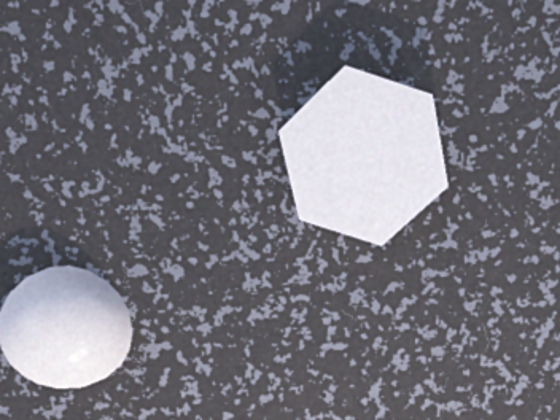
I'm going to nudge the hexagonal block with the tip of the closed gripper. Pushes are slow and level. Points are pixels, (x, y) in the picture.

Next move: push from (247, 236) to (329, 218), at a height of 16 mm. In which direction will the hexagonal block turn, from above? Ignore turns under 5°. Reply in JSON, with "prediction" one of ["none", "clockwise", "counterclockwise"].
{"prediction": "counterclockwise"}

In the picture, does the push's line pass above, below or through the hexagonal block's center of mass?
Below it

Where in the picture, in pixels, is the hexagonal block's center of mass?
(363, 160)
